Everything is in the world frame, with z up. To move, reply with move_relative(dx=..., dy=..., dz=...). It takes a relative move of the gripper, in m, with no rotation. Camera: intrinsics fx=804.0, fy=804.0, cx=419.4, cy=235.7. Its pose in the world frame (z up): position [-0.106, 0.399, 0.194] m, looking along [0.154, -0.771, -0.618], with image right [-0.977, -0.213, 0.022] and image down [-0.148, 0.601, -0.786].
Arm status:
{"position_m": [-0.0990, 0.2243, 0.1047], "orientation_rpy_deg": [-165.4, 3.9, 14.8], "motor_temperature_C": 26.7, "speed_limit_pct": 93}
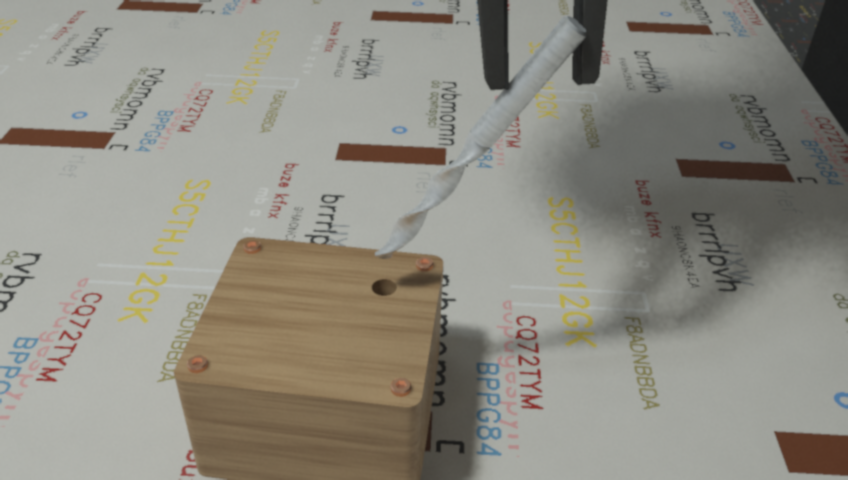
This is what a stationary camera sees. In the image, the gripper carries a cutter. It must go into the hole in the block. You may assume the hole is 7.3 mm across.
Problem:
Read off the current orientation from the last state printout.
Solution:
[-165.4, 3.9, 14.8]
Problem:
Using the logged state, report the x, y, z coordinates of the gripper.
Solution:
[-0.0990, 0.2243, 0.1047]
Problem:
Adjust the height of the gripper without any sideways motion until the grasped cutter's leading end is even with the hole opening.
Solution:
move_relative(dx=0.0000, dy=0.0000, dz=-0.0121)
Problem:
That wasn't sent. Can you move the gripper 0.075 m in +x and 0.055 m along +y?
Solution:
move_relative(dx=0.0750, dy=0.0550, dz=0.0000)
